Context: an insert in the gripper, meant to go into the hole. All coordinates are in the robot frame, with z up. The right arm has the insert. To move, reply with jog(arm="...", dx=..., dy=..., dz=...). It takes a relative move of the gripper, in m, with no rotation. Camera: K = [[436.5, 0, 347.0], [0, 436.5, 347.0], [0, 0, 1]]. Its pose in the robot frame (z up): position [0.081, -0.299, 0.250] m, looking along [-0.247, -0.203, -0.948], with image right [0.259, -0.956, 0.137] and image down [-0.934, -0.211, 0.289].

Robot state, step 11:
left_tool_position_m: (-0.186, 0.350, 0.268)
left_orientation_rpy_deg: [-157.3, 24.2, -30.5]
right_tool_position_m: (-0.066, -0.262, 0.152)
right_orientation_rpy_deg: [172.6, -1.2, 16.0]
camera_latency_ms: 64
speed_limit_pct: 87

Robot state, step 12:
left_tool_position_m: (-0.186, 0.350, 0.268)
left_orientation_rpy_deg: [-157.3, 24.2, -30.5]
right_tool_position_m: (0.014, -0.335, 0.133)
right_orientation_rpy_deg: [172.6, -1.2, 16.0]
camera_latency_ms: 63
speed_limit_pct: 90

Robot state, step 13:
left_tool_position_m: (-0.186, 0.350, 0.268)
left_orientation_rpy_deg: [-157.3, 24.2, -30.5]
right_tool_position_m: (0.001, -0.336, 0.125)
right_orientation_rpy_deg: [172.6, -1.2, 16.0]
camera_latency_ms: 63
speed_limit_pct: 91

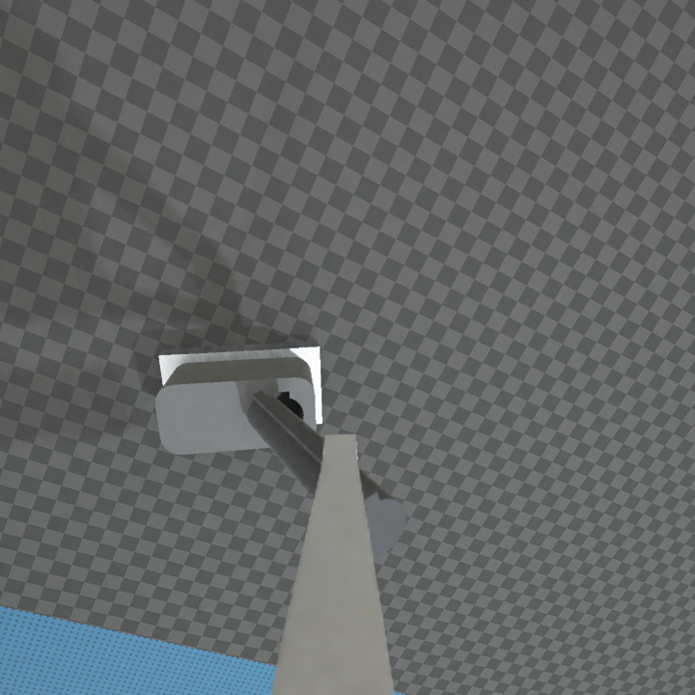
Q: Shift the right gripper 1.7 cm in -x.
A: jog(arm="right", dx=-0.017, dy=0.000, dz=0.000)
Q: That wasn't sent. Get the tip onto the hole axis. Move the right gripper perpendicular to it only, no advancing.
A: jog(arm="right", dx=-0.002, dy=-0.010, dz=0.000)
